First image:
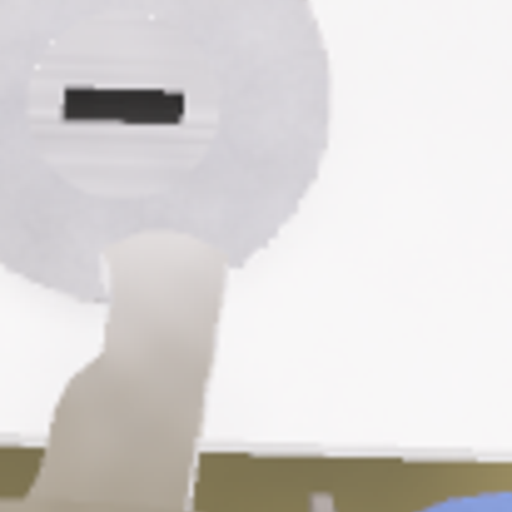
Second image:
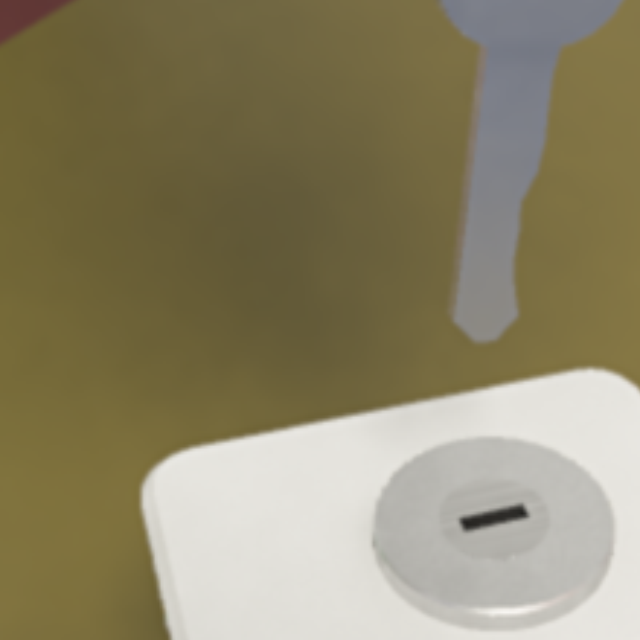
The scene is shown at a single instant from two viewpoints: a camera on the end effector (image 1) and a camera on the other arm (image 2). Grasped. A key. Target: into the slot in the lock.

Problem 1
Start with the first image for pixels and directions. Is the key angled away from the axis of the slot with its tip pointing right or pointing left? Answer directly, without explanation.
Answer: right
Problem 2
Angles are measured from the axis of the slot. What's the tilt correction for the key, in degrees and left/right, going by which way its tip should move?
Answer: 7.8° left
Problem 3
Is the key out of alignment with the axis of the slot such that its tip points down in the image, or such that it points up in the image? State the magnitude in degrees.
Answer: 5.5 deg up
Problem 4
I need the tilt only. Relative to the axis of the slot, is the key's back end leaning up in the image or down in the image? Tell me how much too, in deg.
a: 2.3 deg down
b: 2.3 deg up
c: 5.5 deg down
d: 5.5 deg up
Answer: c
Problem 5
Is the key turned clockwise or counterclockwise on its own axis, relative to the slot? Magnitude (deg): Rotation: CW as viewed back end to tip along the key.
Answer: 2.1 deg counterclockwise
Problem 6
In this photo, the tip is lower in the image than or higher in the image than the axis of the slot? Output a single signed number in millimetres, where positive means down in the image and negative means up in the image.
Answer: 1.4
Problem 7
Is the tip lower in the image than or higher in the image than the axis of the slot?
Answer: lower
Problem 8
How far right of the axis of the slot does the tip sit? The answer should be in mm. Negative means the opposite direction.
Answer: 1.9
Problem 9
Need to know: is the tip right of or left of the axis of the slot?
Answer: right
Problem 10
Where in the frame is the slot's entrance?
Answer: (123, 106)
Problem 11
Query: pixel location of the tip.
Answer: (165, 246)
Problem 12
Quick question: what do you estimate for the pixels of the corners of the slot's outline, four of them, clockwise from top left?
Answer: (64, 87), (183, 91), (182, 124), (62, 120)
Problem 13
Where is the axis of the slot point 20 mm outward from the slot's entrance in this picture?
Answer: (130, 183)
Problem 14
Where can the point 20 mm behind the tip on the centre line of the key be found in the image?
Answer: (129, 396)
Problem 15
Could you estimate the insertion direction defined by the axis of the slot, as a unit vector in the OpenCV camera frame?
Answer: [0.00, -0.24, 0.97]
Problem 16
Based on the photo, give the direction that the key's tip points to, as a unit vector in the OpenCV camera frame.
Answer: [0.13, -0.33, 0.94]
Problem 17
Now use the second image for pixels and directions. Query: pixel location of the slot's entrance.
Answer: (494, 518)
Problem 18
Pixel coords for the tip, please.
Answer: (481, 336)
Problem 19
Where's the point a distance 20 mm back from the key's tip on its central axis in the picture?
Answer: (504, 172)
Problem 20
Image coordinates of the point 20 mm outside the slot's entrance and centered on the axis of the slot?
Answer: (499, 400)
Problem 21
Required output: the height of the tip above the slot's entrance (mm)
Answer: 28.9
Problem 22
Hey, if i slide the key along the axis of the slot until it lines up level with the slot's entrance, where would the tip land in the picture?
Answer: (476, 514)
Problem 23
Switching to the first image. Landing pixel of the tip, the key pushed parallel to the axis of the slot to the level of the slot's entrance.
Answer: (149, 124)
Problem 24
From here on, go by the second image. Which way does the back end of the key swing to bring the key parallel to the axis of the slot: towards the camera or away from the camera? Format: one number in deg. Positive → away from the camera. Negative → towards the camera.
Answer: -8.0
